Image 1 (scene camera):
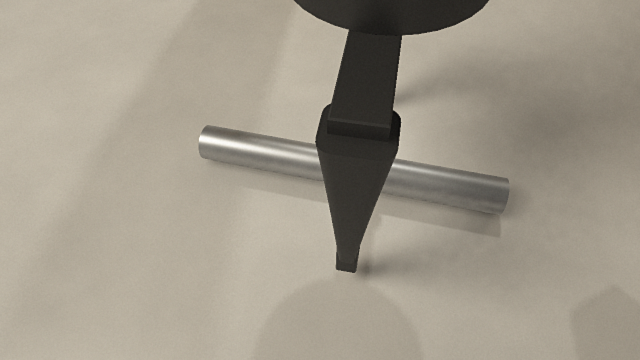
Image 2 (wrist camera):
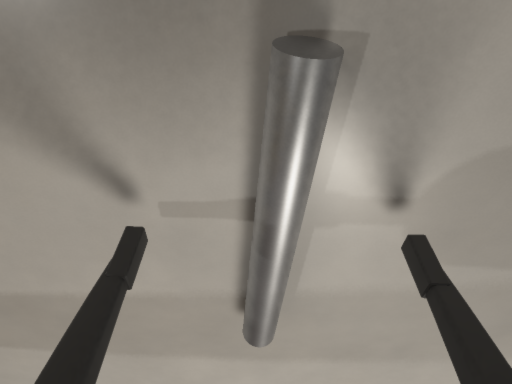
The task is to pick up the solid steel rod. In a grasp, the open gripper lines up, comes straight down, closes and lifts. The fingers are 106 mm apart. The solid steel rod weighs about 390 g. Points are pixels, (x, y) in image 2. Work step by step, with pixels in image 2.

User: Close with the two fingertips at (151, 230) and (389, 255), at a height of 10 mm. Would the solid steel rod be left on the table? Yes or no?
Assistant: Way in: clear.
The fingers overlap it by 10 mm from their tips.
Width at the pads: 19 mm
Once gripped, the pads press on it about 5° from head-on.
Weight: about 390 g
Center of mass: (273, 243), 1 mm horizontally from the middle of where it's gripped
The pads can hold that.
Answer: No
